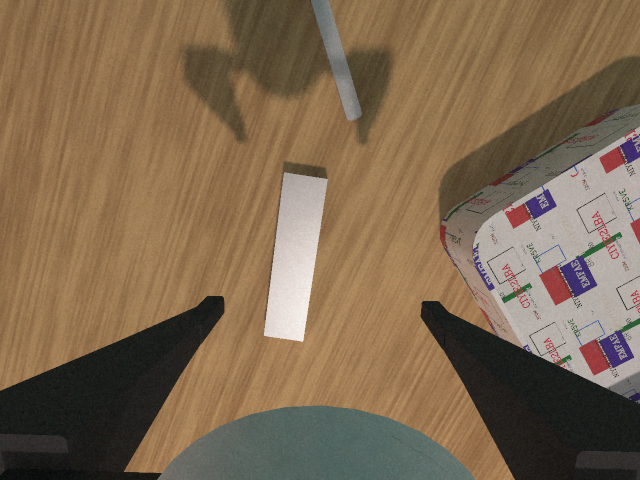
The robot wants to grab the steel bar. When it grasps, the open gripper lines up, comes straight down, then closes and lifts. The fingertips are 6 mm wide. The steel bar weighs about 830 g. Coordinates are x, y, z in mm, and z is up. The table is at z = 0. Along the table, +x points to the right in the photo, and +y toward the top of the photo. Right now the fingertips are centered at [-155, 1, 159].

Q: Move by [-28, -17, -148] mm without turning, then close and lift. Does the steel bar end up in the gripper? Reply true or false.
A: true
